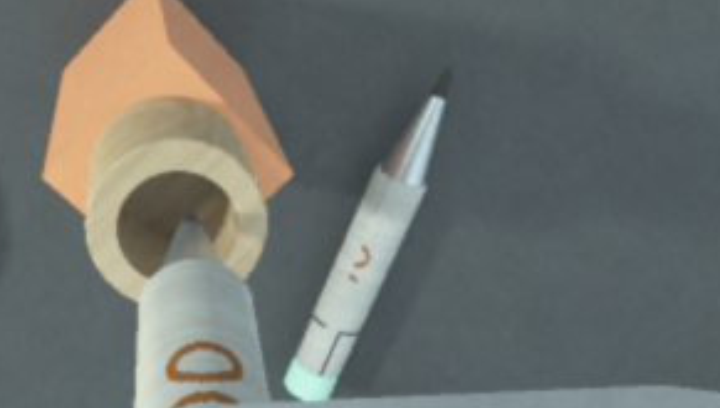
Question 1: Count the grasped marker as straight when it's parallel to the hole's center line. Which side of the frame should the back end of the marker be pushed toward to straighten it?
Right
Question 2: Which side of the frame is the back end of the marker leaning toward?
Left
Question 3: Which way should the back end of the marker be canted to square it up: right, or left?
It should be canted right.
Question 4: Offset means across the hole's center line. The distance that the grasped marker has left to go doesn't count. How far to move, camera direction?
2.4 mm away from the camera.
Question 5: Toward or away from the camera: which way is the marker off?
Toward the camera
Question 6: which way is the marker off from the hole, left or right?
right
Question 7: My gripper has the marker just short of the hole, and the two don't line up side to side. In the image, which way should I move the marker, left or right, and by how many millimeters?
Left, 2.3 mm
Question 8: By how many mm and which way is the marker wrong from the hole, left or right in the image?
2.3 mm right
